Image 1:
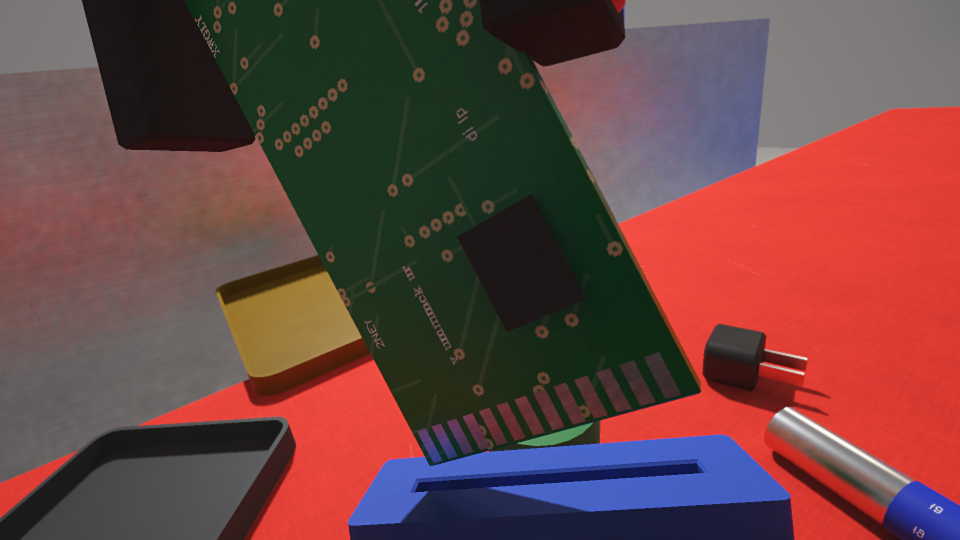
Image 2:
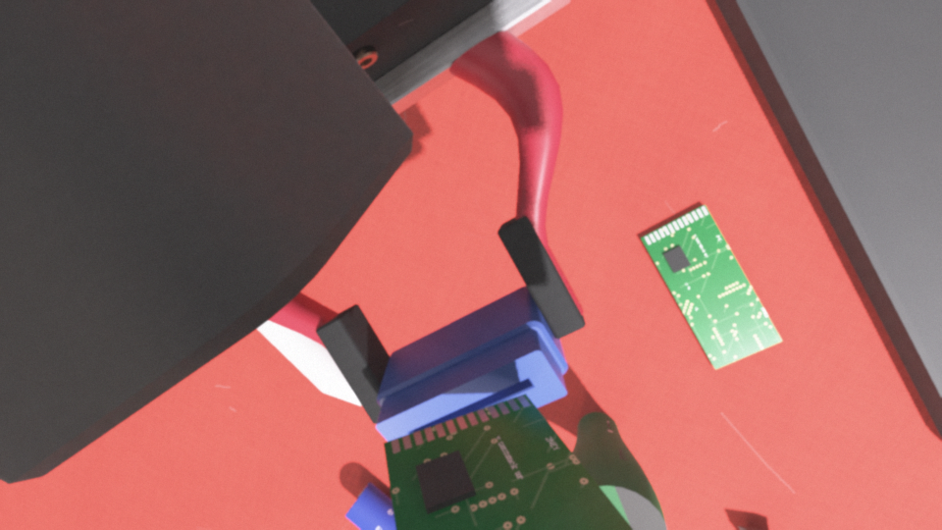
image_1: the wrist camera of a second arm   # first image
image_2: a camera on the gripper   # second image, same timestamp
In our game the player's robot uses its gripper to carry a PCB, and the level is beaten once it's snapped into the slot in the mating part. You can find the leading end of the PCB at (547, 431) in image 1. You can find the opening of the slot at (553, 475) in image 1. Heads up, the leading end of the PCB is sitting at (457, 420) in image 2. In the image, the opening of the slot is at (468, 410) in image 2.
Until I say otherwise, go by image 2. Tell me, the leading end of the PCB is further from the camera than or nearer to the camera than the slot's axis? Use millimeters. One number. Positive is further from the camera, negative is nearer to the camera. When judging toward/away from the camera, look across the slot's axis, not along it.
-3.2
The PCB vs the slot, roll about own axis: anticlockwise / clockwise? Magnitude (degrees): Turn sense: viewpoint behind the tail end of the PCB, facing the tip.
Clockwise, 21°
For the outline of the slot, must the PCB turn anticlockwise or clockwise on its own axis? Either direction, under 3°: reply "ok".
Anticlockwise
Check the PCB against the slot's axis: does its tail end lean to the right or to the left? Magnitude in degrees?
Right, 17°
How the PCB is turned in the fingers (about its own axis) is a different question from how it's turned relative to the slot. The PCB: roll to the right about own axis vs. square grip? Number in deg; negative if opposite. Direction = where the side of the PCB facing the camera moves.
-2
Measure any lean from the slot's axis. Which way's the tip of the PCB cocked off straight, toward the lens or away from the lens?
Away
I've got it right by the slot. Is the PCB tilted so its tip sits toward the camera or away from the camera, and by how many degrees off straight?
Tip away from the camera, 12°
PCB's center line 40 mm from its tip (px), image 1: (338, 33)
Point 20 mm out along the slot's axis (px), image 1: (529, 274)
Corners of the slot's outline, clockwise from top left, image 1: (418, 479), (696, 460), (704, 471), (413, 490)
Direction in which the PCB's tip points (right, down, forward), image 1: [0.46, 0.89, 0.01]
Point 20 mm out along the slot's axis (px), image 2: (464, 502)
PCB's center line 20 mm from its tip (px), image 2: (493, 499)
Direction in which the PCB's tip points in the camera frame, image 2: [-0.28, -0.21, 0.94]
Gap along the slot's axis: 6.1 mm
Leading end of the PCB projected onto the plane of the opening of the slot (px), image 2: (459, 397)
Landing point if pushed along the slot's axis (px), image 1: (554, 497)
